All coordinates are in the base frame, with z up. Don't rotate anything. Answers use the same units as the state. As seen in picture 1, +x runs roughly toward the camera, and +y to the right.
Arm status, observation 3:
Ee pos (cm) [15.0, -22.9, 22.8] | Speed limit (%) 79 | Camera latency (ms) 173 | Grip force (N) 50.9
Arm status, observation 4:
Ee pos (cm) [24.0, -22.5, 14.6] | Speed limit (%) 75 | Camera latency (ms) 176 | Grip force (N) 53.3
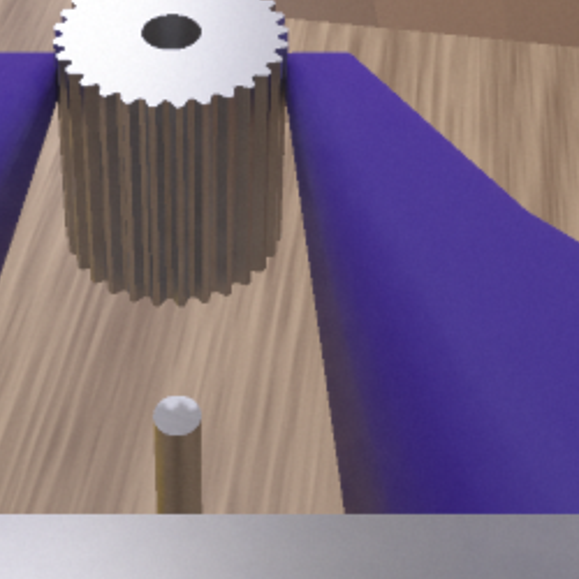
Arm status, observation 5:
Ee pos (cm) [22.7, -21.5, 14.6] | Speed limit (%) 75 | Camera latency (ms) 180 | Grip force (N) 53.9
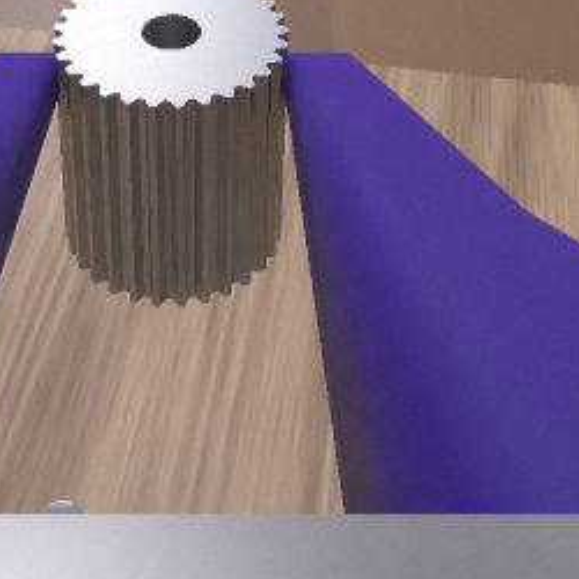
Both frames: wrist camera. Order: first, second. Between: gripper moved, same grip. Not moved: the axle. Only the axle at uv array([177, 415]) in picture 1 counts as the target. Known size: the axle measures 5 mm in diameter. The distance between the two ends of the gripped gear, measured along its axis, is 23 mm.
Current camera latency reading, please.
180 ms
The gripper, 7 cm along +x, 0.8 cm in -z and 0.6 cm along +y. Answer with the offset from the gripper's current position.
[7.0, 0.6, -0.8]
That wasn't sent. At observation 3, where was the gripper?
[15.0, -22.9, 22.8]
